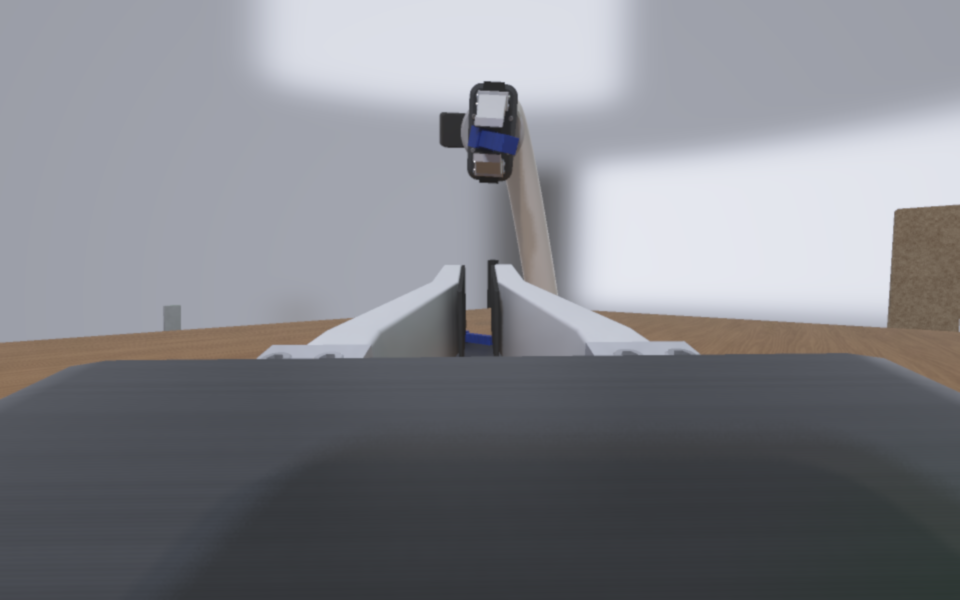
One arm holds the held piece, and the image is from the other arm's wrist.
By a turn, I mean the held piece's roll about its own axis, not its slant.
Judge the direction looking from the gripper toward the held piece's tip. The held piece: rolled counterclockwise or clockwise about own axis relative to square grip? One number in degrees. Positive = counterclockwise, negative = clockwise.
10.9
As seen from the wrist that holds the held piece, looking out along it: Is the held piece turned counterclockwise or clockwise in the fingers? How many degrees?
Counterclockwise, 10.9 degrees
